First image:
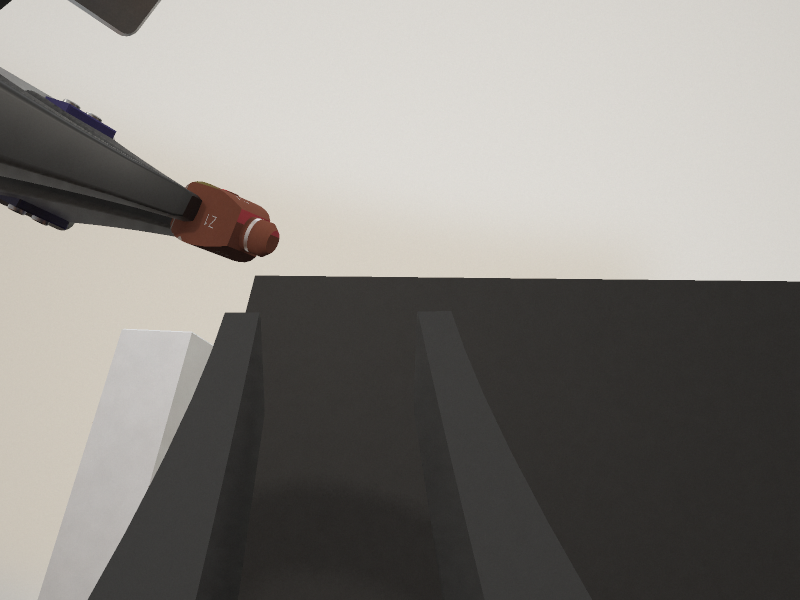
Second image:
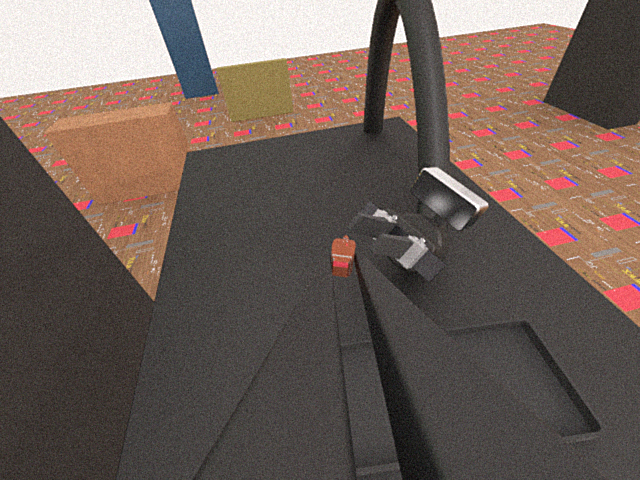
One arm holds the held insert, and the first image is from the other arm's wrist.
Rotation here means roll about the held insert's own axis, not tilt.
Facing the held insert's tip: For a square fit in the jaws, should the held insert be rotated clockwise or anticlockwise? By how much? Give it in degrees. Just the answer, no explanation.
6 degrees clockwise
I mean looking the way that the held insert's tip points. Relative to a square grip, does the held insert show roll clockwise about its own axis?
Yes
